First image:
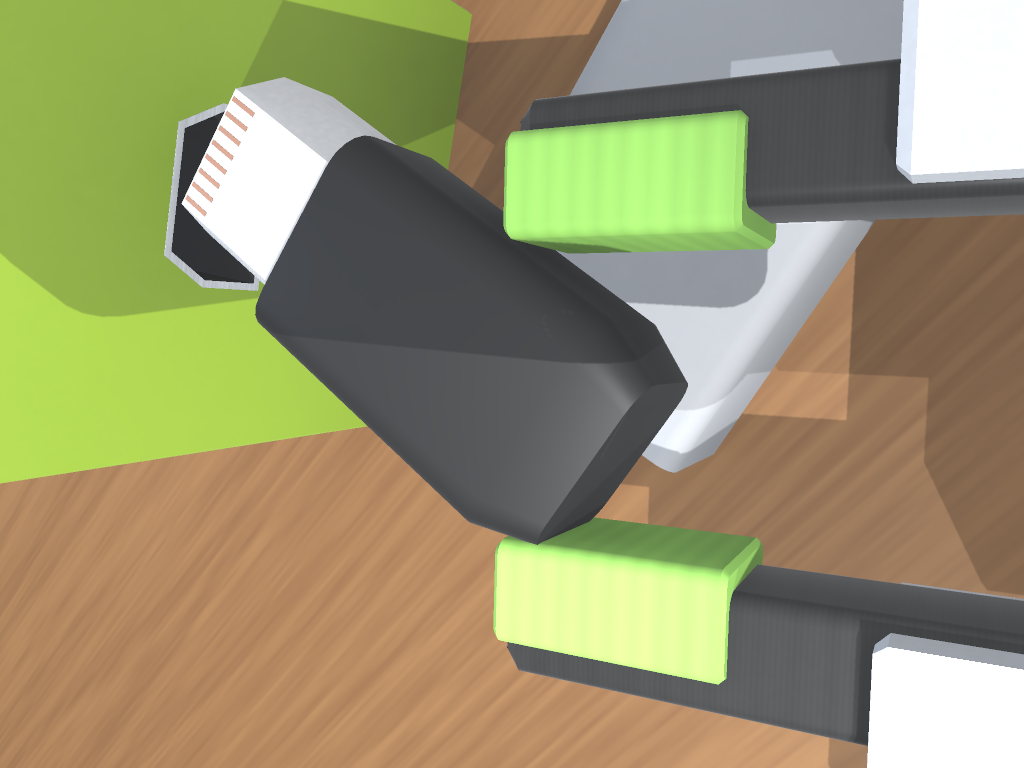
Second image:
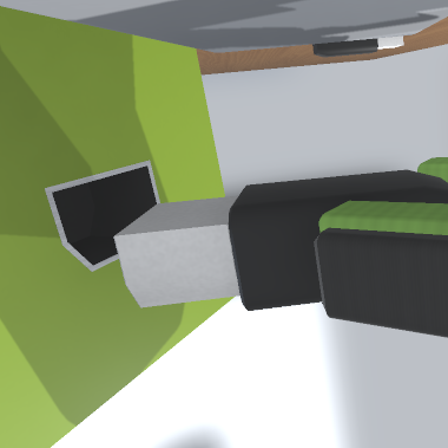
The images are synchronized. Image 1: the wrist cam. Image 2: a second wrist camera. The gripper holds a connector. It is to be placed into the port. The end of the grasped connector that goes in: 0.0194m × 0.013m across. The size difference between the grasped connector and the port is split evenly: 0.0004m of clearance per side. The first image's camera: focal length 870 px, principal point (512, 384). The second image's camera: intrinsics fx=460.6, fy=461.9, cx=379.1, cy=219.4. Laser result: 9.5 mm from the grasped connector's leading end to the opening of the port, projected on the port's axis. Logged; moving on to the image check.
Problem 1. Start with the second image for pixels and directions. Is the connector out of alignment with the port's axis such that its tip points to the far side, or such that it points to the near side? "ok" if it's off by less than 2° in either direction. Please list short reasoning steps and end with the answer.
If it were straight, the connector would be seen about 46° from end-on
It's seen about 69° from end-on
Its rear end leans 69 - 46 = 23° to the far side, so its tip points to the near side
Answer: Near side
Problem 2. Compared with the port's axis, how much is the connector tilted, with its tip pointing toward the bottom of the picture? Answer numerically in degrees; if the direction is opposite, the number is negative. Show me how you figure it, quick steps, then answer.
Tip at (145, 254)
20 mm back along its center line: (265, 241)
If it were straight, that would be at (248, 258)
The difference has a component of 15.3 px toward the top of the picture
At about 6.09 px/mm, that's 15.3 / 6.09 = 2.5 mm
Its rear end leans asin(2.5 / 20) = 7° that way, so its tip points toward the bottom of the picture
Answer: 7
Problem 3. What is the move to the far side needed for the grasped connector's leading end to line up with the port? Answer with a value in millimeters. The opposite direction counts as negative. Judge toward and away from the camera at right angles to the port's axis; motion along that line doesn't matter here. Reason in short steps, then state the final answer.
The second image: tip at (145, 254), port at (115, 214)
The first image: tip at (252, 158), port at (222, 198)
Let g be the gap along the axis, d the offset away from the second image's camera, and s the offset downward in the second image
s ≈ 6.9 mm
In the second image it looks 4.4 mm out along the axis: 0.68 g + 0.73 d - 0.04 s = 4.4
In the first image it looks 2.6 mm out along the axis: 0.69 g - 0.26 d - 0.67 s = 2.6
Solving: g = 9.5 mm, d = -2.5 mm
Answer: 2.5
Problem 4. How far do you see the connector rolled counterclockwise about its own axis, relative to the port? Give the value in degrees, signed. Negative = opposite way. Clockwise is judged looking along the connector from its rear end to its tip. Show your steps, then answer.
Across its tip, its midline runs from (137, 218) to (153, 290)
Matched to the port, that would run from (136, 218) to (153, 289)
So it's rolled about 1° clockwise
Answer: -1
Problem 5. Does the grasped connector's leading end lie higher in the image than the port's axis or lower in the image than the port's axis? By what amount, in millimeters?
6.9 mm lower
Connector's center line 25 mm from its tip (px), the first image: (403, 285)
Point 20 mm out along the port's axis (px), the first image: (352, 219)
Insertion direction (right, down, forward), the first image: [-0.87, -0.21, 0.44]
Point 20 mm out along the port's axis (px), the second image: (208, 214)
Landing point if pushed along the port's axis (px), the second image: (101, 253)
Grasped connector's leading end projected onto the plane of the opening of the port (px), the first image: (191, 150)
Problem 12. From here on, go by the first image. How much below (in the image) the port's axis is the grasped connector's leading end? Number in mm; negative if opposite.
-5.0
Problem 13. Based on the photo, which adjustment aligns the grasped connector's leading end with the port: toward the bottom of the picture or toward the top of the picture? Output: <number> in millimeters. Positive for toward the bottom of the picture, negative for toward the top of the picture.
5.0
